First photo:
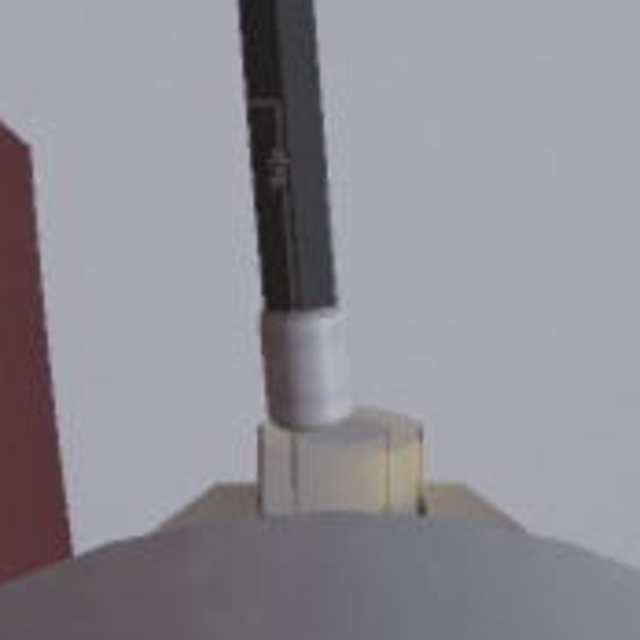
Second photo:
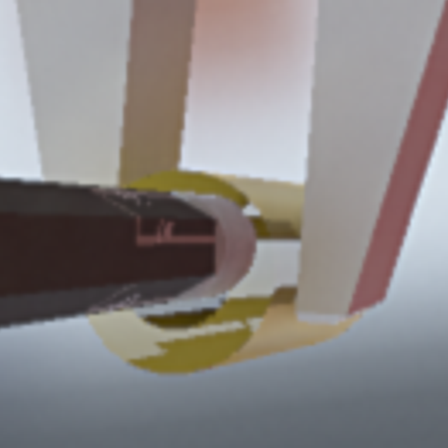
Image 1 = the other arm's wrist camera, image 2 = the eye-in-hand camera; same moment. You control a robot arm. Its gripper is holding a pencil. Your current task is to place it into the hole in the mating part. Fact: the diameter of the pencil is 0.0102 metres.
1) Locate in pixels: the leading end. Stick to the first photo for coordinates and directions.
[310, 421]

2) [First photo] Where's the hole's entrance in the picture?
[340, 429]

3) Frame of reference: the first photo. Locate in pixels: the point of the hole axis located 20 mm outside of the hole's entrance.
[341, 273]

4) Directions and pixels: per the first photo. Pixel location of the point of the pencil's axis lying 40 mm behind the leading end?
[282, 93]

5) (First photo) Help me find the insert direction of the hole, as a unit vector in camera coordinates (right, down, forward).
[0.00, 1.00, 0.06]

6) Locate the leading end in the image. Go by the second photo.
[208, 246]

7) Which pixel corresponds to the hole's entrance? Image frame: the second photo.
[176, 271]

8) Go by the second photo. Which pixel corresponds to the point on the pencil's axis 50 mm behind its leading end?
[30, 251]

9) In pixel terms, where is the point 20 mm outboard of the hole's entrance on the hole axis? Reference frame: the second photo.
[98, 275]

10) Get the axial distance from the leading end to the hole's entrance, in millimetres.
2.0 mm

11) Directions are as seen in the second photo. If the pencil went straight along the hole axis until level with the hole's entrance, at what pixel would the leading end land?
[214, 246]

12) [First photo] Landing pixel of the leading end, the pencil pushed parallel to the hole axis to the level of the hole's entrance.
[310, 436]

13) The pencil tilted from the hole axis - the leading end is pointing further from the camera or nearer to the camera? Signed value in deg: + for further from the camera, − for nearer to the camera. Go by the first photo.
0

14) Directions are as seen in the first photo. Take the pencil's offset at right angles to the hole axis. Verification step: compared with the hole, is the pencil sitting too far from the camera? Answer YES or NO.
NO

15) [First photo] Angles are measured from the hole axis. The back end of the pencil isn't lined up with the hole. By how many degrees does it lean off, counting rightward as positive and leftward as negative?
-5°
